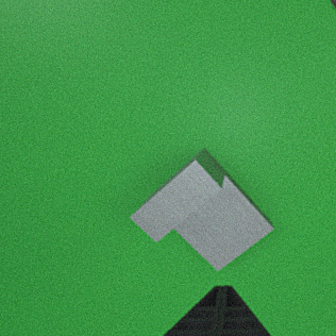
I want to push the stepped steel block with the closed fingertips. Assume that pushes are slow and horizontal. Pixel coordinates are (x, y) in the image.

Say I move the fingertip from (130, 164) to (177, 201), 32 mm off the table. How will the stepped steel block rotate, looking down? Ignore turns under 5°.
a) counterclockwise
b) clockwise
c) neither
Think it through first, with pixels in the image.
In the image, it goes mostly right.
The center of mass is at (199, 205). Projected to the push's height, it's at (195, 214).
The push's line passes through the center of mass.
Pushing right, through the center of mass, slides it with almost no turn.
Answer: c
